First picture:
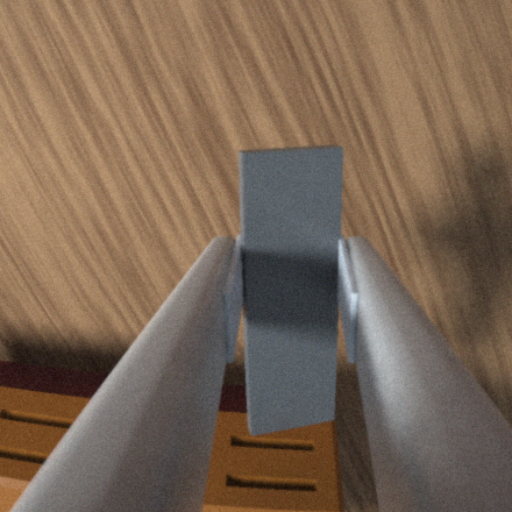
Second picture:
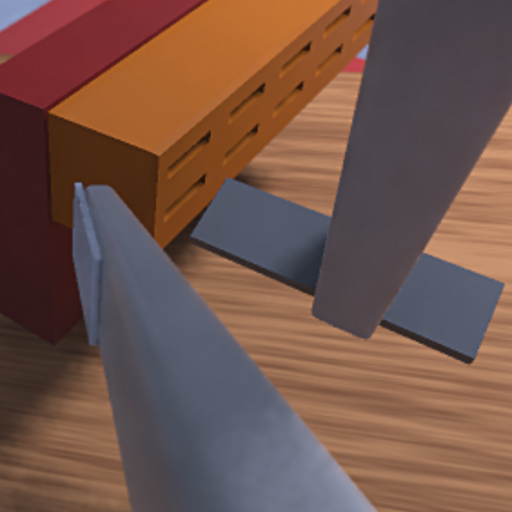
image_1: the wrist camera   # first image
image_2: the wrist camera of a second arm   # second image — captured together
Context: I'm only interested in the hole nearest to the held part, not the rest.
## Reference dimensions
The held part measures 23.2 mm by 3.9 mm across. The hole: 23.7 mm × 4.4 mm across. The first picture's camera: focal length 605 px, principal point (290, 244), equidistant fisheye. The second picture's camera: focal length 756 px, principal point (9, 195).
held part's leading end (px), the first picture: (291, 424)
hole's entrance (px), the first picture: (272, 443)
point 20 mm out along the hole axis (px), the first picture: (277, 388)
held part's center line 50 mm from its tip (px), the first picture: (291, 250)
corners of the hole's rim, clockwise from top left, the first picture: (231, 435), (314, 440), (314, 451), (230, 445)
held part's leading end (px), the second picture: (208, 209)
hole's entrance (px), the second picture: (185, 196)
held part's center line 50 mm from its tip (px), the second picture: (386, 282)
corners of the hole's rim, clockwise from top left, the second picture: (165, 211), (206, 172), (204, 183), (164, 222)
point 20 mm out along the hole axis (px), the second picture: (246, 221)
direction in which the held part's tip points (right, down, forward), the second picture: [-0.80, -0.37, 0.47]
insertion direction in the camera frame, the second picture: [-0.75, -0.36, 0.55]
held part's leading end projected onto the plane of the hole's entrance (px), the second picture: (178, 197)
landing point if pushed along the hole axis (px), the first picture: (288, 451)
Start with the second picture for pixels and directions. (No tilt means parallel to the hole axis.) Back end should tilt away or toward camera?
toward
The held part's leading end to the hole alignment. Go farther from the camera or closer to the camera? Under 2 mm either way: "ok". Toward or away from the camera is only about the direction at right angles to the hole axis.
farther
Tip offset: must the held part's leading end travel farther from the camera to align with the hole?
yes
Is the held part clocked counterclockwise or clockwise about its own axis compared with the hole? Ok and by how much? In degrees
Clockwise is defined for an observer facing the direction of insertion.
counterclockwise, 17 degrees
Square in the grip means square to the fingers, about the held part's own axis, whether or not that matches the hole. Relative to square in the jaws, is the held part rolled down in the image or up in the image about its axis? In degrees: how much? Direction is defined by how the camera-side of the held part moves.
down, 18 degrees
